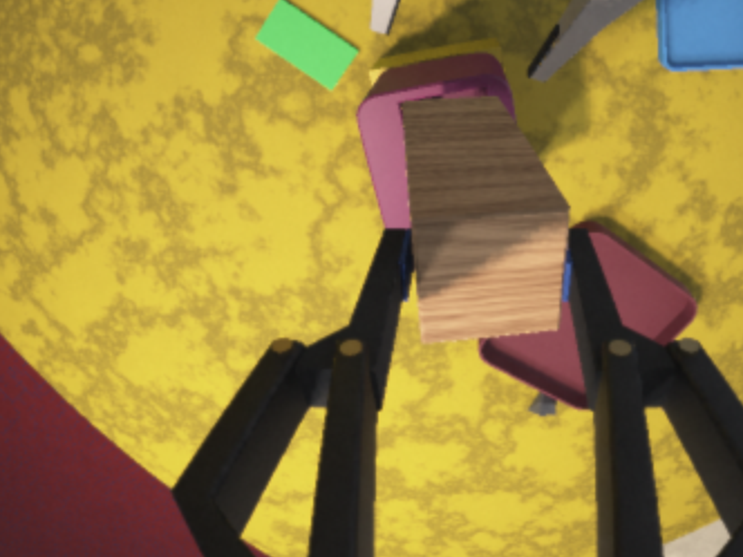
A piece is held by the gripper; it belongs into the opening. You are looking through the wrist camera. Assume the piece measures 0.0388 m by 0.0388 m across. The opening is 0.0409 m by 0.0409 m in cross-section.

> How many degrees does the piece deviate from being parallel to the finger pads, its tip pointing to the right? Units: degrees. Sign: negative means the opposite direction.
-9
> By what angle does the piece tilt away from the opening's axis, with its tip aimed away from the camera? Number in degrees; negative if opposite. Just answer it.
-2
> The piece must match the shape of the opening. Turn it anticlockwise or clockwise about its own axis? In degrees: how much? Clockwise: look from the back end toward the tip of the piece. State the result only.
Anticlockwise, 9°
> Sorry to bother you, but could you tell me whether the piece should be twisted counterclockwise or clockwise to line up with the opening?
Counterclockwise
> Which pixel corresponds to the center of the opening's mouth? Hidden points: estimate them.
[451, 136]
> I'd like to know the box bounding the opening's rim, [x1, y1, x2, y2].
[399, 87, 500, 183]
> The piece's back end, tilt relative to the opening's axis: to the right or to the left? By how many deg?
Right, 6°
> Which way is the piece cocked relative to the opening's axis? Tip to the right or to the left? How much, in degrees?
Left, 6°
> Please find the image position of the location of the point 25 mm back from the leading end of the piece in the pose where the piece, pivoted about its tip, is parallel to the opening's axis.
[450, 163]
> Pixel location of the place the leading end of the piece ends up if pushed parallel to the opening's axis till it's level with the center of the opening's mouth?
[451, 122]
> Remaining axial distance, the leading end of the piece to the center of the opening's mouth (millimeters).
Unclear from this far: about 15 to 42 mm. A closer look would help.
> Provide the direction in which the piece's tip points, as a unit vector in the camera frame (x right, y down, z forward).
[-0.16, -0.49, 0.86]
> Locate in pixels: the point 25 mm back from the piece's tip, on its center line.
[457, 165]
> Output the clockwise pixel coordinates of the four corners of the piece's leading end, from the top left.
[404, 102], [494, 97], [494, 179], [409, 185]
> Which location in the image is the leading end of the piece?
[451, 142]
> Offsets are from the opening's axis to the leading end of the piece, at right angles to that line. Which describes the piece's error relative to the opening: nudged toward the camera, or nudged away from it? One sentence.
It's nudged toward the camera.
